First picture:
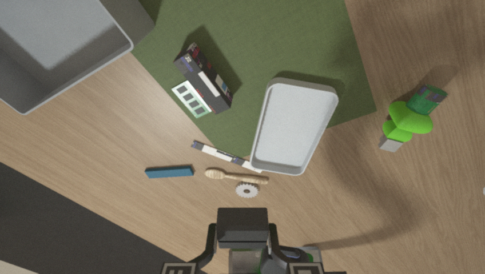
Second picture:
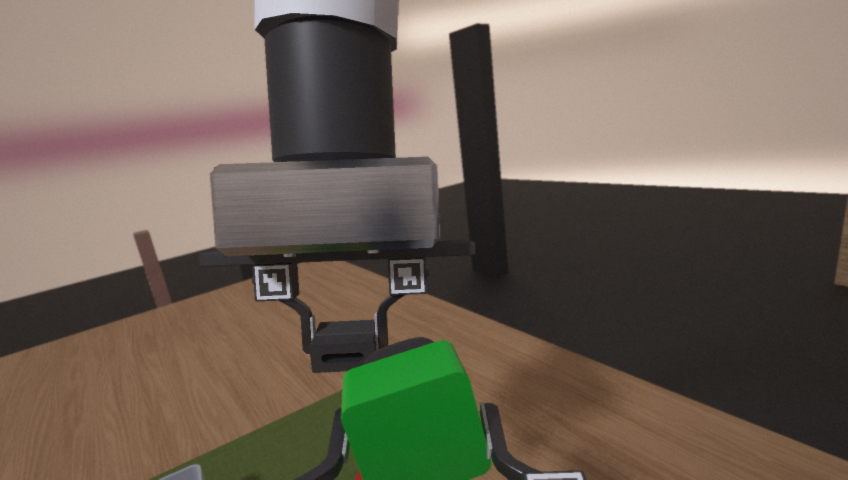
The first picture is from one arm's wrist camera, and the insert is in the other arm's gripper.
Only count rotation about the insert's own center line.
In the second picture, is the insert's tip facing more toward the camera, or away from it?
away

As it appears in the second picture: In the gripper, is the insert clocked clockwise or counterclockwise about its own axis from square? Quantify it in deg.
counterclockwise, 14 deg

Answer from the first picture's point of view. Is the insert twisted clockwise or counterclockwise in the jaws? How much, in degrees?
clockwise, 14 deg

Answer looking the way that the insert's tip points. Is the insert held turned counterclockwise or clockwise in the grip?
counterclockwise

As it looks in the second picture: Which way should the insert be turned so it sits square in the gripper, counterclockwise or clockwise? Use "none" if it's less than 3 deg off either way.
clockwise
